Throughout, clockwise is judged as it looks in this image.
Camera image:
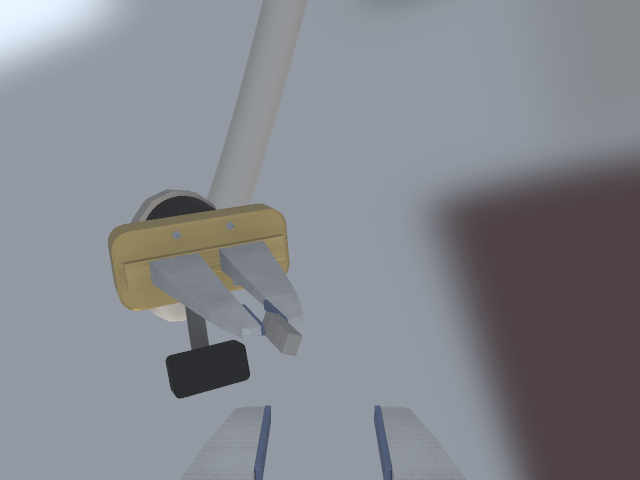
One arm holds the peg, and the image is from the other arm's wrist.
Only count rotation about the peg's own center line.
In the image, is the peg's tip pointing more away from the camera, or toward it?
Toward
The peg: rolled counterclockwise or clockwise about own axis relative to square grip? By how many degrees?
25° clockwise
